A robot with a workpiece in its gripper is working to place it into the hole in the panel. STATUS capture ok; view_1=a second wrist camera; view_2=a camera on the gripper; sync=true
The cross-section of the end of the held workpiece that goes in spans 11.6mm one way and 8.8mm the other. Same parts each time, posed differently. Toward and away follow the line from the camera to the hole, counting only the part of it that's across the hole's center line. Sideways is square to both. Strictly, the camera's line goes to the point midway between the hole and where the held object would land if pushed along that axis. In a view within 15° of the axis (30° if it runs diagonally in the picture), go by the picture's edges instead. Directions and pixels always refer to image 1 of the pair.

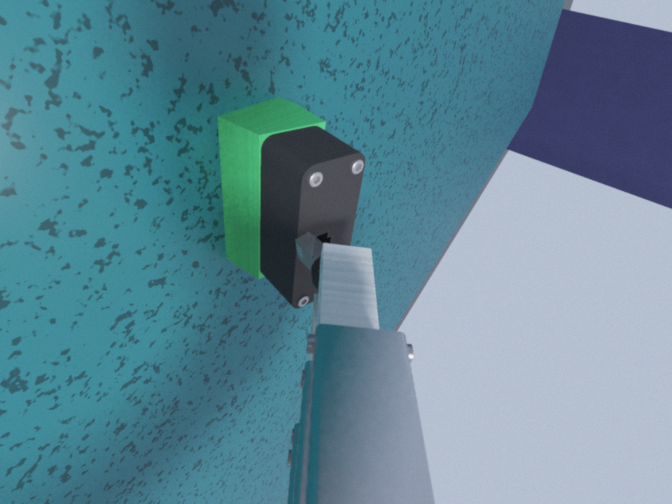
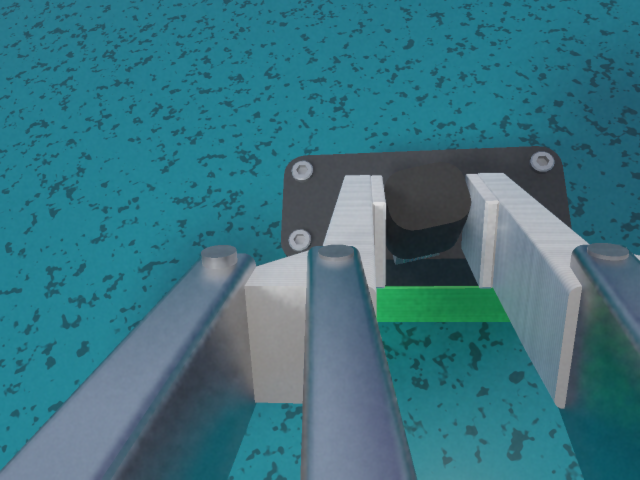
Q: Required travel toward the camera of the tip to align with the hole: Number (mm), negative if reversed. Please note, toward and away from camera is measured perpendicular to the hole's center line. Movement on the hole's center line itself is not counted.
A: -10.3
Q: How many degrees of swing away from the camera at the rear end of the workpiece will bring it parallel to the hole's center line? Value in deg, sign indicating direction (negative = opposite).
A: -2

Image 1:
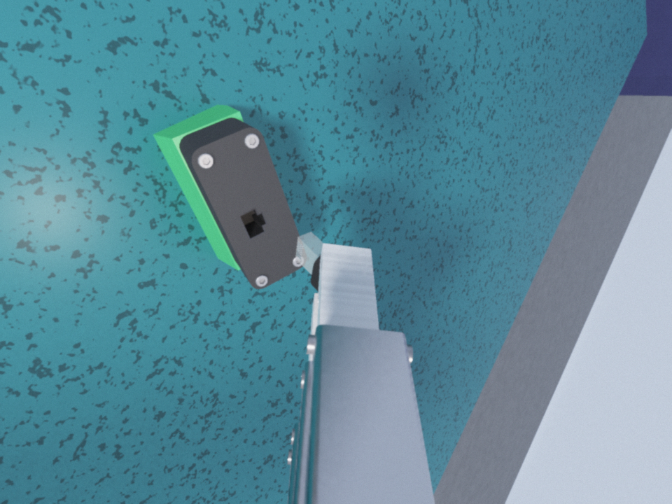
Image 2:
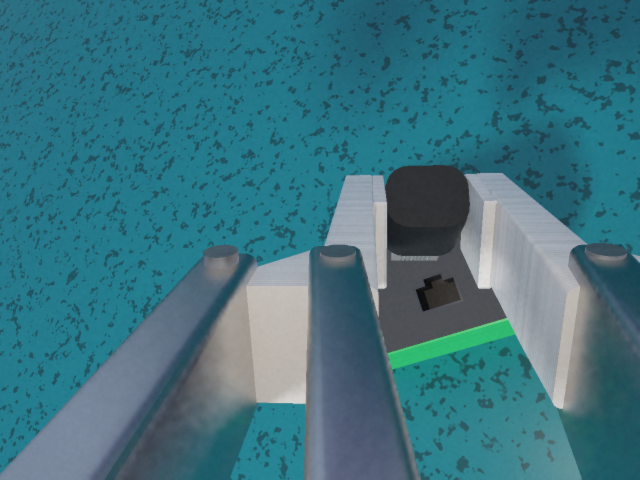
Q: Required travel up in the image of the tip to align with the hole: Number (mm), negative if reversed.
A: -0.8
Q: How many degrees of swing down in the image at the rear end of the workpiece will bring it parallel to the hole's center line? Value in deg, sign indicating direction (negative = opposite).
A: -16

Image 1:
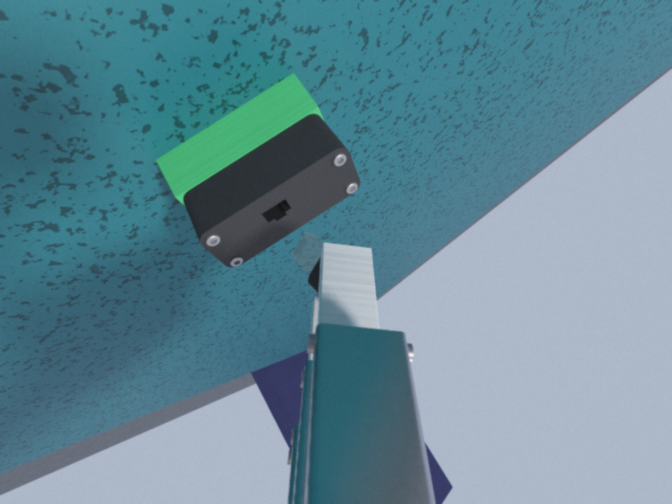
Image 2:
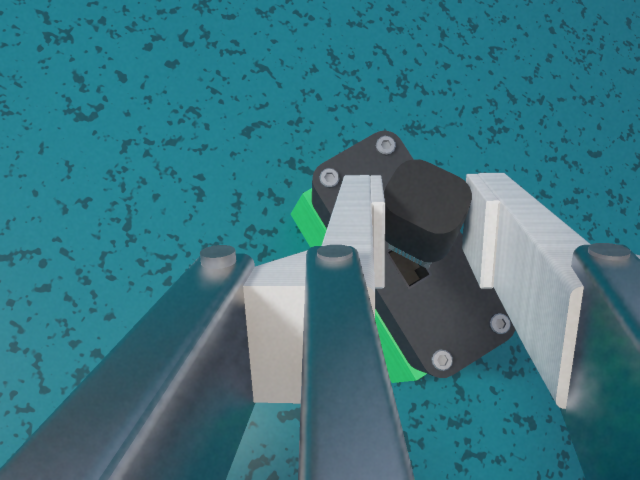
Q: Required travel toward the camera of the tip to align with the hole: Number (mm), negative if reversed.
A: -2.5
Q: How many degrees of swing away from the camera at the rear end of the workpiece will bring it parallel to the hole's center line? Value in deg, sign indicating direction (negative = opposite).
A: 1
